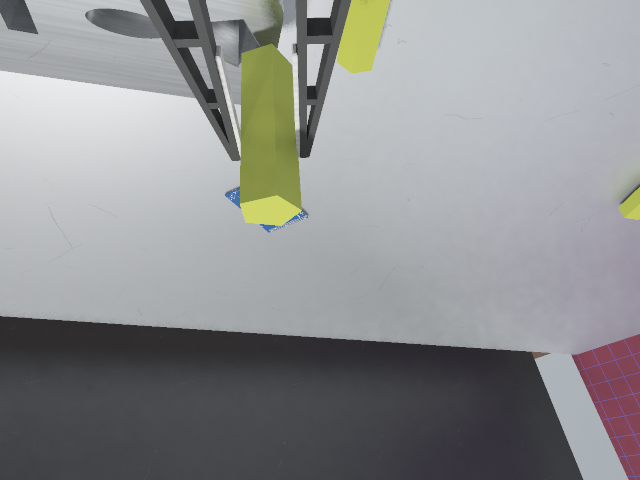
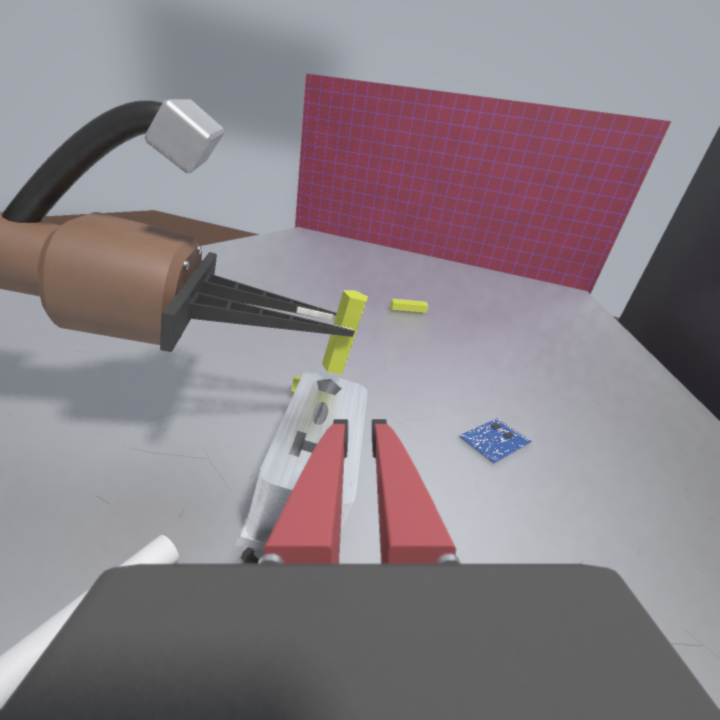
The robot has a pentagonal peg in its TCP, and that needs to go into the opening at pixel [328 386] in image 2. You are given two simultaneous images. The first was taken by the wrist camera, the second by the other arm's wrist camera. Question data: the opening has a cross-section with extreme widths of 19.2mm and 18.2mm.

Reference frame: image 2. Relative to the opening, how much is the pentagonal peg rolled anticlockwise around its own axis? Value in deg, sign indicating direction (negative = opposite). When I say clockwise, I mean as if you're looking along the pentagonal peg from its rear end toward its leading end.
+14

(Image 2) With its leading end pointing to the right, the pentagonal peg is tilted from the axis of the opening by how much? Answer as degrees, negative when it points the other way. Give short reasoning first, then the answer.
Leading end at (333, 368)
50 mm back along its center line: (352, 307)
If it were straight, that would be at (353, 307)
The difference has a component of 0.9 px to the left
At about 1.46 px/mm, that's 0.9 / 1.46 = 0.6 mm
Its rear end leans asin(0.6 / 50) = 1° that way, so its leading end points to the right
Final answer: +1

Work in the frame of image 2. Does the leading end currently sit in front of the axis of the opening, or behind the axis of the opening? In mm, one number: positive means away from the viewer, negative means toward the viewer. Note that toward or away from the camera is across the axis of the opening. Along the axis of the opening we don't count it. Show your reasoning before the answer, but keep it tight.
Image 2: leading end at (333, 368), opening at (328, 386)
Image 1: leading end at (265, 66), opening at (231, 43)
Let g be the gap along the axis, d the offset away from image 2's camera, and s the offset to the right in image 2
s ≈ -0.8 mm
In image 2 it looks 14.1 mm out along the axis: 0.84 g + 0.54 d = 14.1
In image 1 it looks 12.0 mm across the axis (right is positive): 1.0 d - 0.05 s = 12.0
Solving: g = 9.1 mm, d = 12.0 mm
Final answer: +12.0
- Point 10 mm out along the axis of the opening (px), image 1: (230, 63)
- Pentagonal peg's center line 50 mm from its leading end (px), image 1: (268, 185)
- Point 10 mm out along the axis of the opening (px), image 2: (332, 375)
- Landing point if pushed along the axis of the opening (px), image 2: (330, 378)
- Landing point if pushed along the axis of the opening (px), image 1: (265, 47)

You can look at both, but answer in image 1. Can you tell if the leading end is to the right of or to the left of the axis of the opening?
Right

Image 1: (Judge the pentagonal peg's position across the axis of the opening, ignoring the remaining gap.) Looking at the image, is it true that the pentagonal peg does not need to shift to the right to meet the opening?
Yes

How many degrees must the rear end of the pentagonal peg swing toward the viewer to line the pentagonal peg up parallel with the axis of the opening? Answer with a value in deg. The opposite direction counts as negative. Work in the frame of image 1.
-1

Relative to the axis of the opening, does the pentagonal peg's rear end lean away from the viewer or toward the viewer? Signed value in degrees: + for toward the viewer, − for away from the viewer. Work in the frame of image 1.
+1
